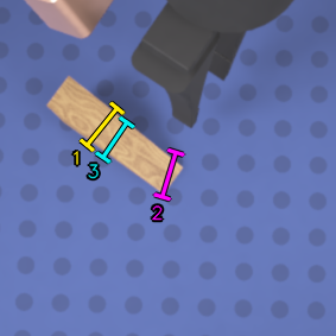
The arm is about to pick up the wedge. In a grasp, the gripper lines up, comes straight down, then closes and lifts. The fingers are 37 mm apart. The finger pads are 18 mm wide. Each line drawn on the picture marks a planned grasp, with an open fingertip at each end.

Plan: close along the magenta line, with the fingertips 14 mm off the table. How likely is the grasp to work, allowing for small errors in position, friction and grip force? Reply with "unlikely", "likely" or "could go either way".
unlikely
